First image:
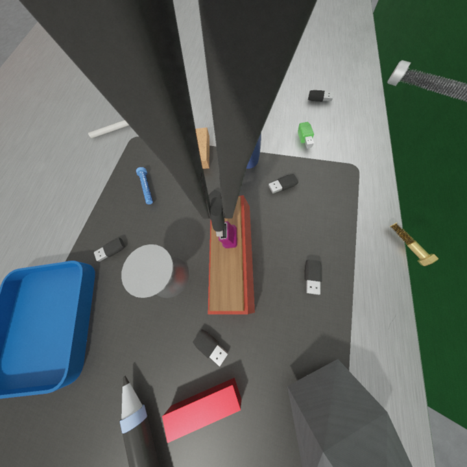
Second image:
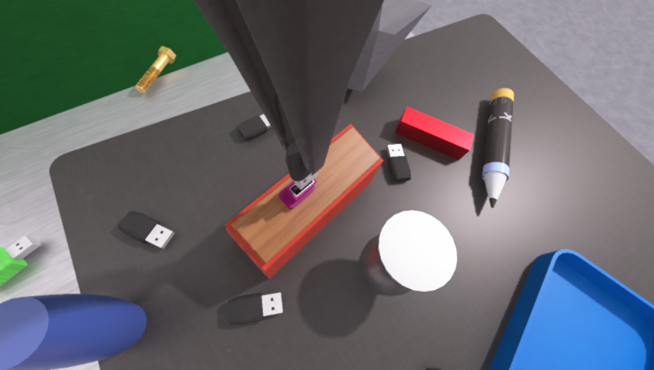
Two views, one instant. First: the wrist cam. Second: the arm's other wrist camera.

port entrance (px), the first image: (223, 230)
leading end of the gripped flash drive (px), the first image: (220, 229)
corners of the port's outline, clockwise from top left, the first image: (220, 224), (226, 223), (226, 237), (220, 238)
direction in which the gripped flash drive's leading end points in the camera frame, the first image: [0.01, 0.42, 0.91]
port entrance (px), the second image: (302, 185)
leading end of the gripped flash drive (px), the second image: (306, 179)
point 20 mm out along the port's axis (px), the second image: (310, 174)
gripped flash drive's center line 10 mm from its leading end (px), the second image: (305, 170)
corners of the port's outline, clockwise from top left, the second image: (290, 188), (307, 174), (313, 181), (296, 196)
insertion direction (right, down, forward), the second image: [-0.28, 0.26, 0.93]
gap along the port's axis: 7 mm
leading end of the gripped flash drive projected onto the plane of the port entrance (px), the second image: (303, 183)
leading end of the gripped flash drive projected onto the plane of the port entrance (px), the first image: (223, 232)

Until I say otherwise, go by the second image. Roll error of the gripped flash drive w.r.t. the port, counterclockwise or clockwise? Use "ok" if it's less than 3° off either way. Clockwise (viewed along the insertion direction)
ok

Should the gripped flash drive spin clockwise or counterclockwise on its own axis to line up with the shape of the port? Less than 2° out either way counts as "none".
none

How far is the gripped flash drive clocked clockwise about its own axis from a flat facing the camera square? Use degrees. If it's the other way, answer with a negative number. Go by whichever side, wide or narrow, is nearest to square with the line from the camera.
-35

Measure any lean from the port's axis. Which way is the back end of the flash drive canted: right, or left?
It's canted left.

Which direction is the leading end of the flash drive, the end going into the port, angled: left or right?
right

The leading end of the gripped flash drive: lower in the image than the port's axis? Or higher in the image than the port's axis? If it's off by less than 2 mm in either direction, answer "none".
none

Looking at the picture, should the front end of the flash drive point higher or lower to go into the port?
higher

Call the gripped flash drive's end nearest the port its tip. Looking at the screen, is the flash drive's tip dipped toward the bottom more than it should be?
Yes

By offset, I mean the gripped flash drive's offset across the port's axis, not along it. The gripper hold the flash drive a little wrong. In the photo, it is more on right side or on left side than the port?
Right side

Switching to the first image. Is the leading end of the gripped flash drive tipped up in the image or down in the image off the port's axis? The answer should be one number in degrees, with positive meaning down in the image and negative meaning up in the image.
5
